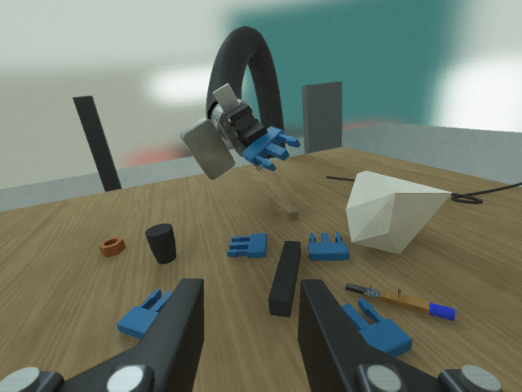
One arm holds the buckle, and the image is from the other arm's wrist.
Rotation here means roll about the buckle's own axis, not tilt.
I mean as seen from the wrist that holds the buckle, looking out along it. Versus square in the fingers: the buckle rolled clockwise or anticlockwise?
Clockwise

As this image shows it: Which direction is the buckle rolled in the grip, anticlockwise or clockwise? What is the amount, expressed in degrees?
7.9° anticlockwise

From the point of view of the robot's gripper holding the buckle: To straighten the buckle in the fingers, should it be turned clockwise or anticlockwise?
Anticlockwise
